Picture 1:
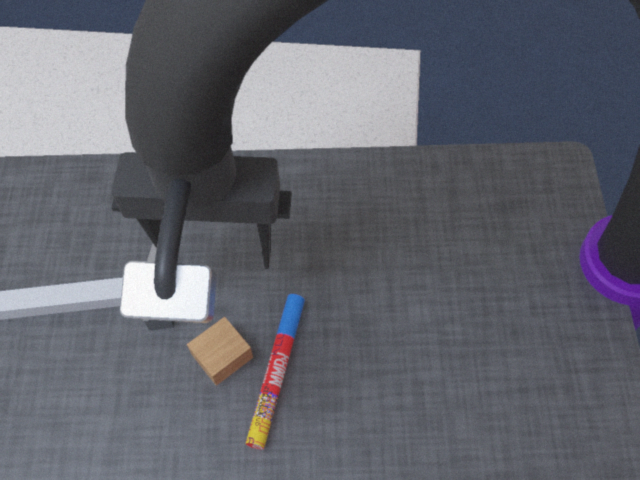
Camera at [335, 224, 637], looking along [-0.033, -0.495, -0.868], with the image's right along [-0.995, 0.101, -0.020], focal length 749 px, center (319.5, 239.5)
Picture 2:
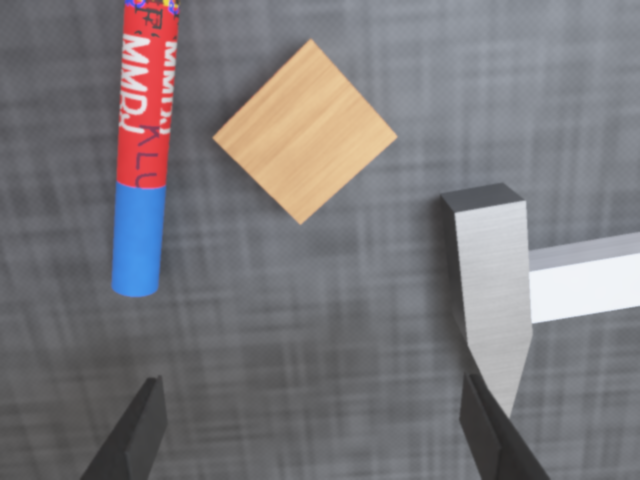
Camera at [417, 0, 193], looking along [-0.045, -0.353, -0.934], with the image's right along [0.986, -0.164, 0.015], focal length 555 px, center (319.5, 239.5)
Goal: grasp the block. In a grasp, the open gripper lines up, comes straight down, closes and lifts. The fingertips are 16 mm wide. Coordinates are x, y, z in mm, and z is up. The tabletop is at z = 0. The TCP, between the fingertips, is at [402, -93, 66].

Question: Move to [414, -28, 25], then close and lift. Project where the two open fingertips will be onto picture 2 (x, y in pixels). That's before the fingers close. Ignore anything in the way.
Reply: [181, 130] and [450, 129]

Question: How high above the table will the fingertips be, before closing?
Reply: 25 mm

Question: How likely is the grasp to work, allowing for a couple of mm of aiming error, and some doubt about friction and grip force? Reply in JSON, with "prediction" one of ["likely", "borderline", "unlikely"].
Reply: {"prediction": "borderline"}

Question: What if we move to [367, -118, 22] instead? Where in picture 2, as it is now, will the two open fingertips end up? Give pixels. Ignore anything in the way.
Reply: [118, 395] and [339, 393]

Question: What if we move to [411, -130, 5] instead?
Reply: [248, 377] and [450, 375]

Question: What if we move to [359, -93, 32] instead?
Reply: [66, 353] and [308, 351]

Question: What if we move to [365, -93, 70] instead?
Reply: [27, 427] and [327, 424]

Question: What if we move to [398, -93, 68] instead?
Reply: [147, 406] and [447, 403]

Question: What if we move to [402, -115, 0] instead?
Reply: [220, 341] and [423, 339]

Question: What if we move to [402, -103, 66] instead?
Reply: [174, 428] and [463, 425]

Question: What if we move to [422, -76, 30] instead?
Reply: [238, 276] and [490, 274]
